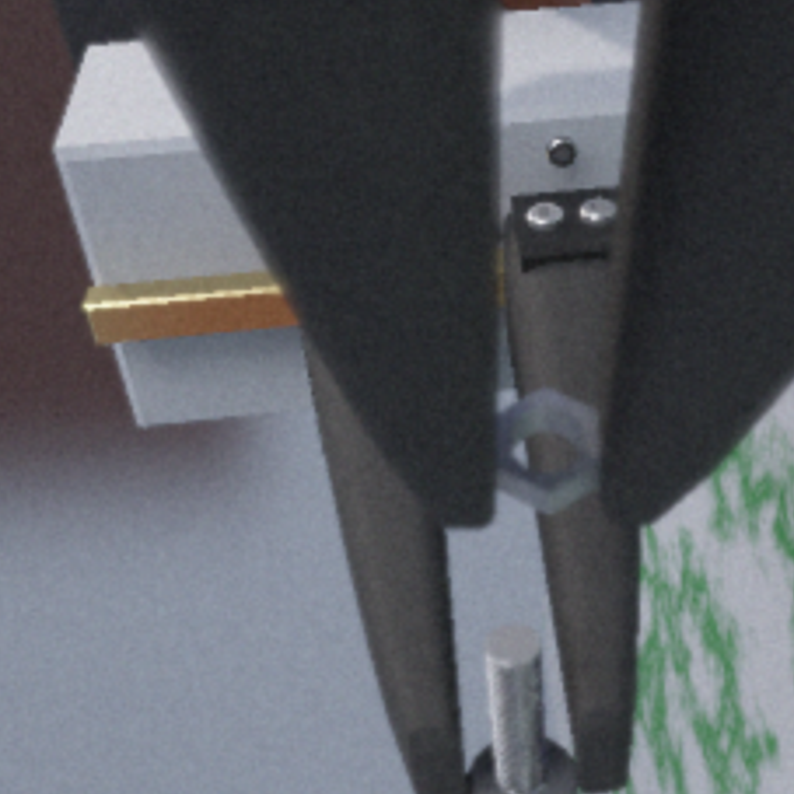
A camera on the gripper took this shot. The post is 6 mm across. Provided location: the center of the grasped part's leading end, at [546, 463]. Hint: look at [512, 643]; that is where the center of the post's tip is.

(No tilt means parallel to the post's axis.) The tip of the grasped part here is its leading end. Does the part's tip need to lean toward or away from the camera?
It needs to lean toward the camera.
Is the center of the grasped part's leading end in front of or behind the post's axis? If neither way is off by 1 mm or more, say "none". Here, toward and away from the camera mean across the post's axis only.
behind
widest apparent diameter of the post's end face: 56 px
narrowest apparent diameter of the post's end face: 42 px
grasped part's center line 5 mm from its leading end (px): [546, 439]
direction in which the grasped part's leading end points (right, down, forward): [0.01, 0.49, 0.87]
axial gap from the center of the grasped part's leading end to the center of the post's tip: 20.9 mm
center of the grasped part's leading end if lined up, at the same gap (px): [502, 491]
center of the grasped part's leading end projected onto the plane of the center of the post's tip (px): [553, 614]
